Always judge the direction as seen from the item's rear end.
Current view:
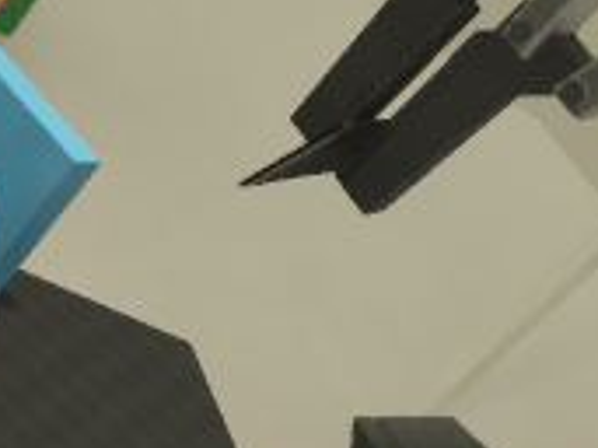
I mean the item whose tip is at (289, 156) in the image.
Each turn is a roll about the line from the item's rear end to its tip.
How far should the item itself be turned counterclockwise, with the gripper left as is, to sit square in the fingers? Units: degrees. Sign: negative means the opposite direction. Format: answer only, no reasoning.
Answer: -15

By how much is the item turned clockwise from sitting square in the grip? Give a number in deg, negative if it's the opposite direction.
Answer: -15
